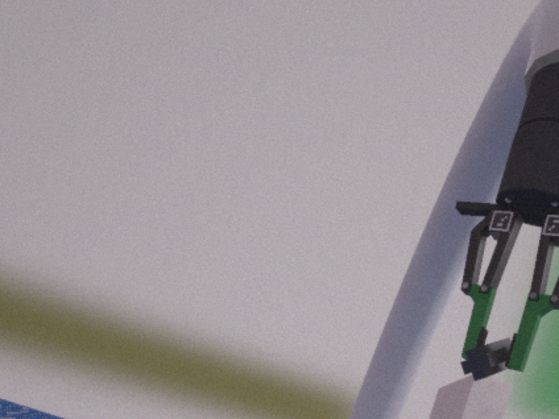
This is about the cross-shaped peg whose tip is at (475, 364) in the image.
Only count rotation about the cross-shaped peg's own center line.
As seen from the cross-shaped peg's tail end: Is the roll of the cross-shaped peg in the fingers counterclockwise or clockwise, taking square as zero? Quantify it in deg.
clockwise, 28 degrees
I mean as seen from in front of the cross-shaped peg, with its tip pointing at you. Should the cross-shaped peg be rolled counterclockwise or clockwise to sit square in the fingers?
clockwise
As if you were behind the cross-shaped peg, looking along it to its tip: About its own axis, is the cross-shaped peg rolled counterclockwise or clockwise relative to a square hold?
clockwise
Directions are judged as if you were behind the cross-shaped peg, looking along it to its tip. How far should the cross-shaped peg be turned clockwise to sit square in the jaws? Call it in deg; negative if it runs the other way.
-28
